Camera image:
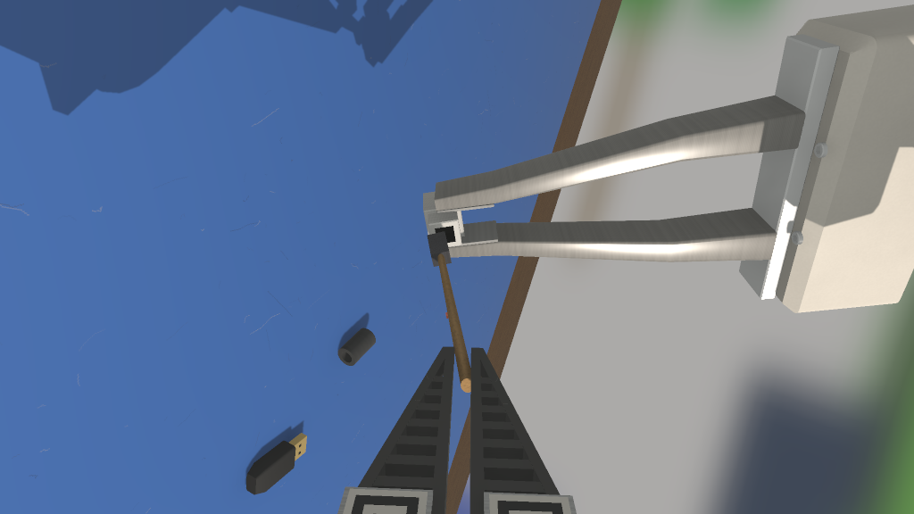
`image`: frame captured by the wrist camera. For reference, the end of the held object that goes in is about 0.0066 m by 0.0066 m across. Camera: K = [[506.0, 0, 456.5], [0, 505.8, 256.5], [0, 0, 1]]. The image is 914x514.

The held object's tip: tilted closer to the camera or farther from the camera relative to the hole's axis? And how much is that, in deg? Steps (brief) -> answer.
If it were straight, the held object would be seen about 31° from end-on
It's seen about 46° from end-on
Its rear end leans 46 - 31 = 15° farther from the camera, so its tip points closer to the camera
Answer: Closer, 15°
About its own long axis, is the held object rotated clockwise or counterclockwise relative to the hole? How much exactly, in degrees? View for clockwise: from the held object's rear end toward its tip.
Counterclockwise, 1°
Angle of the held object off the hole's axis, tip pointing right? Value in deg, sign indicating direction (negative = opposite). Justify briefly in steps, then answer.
Tip at (437, 239)
50 mm back along its center line: (461, 355)
If it were straight, that would be at (441, 328)
The difference has a component of 17.9 px right
At about 3.4 px/mm, that's 17.9 / 3.4 = 5.3 mm
Its rear end leans asin(5.3 / 50) = 6° that way, so its tip points left
Answer: -6
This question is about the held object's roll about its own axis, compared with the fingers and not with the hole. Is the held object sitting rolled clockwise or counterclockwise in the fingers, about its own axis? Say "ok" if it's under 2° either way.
Counterclockwise
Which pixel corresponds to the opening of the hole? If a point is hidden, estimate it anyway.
(445, 235)
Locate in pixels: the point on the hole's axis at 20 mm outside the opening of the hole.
(447, 265)
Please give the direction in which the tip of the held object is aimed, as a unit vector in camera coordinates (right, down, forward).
[-0.17, -0.73, 0.66]
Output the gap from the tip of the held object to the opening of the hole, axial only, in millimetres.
1.6 mm
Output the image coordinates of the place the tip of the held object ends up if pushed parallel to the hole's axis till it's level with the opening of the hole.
(437, 236)
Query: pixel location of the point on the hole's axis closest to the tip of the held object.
(445, 237)
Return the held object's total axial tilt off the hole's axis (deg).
16°
